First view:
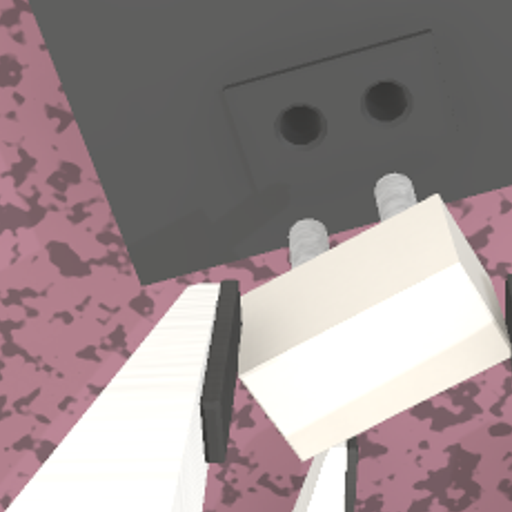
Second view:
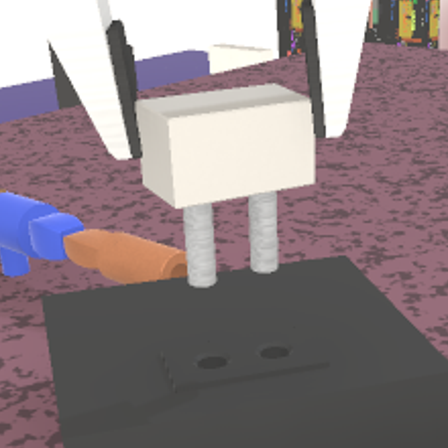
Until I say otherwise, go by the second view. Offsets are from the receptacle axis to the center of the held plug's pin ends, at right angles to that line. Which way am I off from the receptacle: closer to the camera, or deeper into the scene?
Closer to the camera.

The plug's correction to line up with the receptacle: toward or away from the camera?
Away

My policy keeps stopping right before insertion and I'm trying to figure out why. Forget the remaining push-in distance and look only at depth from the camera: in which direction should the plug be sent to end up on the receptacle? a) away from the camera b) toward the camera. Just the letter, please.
a

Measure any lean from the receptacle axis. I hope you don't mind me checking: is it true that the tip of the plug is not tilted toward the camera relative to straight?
Yes

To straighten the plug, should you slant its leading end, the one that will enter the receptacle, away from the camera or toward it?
toward

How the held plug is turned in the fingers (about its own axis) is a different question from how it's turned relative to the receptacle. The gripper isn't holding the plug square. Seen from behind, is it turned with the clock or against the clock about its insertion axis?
It's turned against the clock.

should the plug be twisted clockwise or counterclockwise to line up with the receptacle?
clockwise

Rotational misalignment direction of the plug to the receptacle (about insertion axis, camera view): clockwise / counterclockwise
counterclockwise

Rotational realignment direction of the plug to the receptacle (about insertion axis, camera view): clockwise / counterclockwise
clockwise

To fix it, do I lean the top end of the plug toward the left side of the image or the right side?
Left side

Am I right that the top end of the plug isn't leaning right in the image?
No

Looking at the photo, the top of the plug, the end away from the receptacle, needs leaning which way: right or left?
left
